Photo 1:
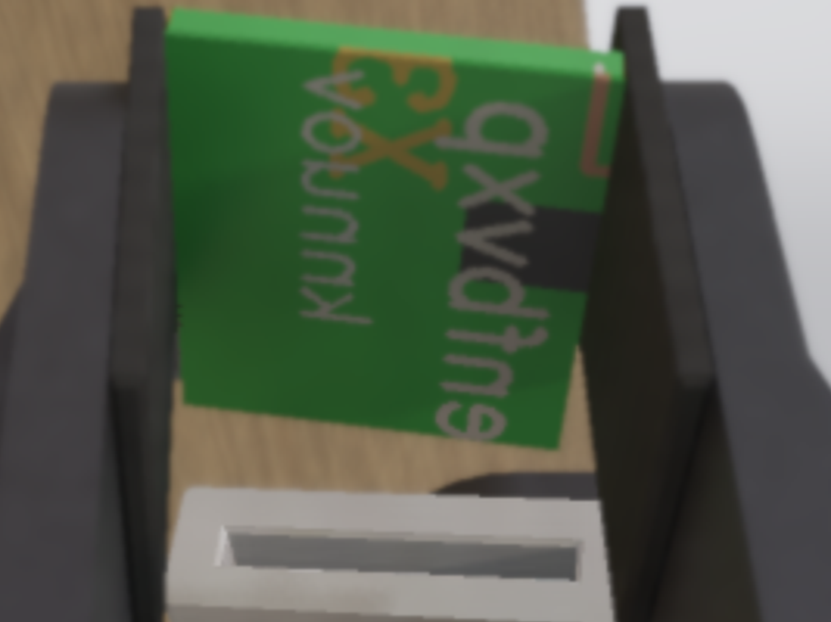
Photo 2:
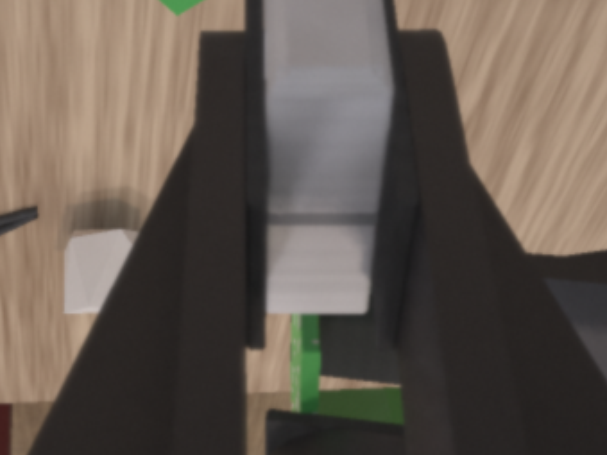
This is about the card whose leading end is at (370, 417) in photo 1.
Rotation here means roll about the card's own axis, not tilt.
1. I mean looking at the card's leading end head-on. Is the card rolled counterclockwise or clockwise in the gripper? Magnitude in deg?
Counterclockwise, 9°
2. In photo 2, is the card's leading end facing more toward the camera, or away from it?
Toward
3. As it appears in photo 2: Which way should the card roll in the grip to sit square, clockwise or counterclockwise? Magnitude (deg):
Clockwise, 9°
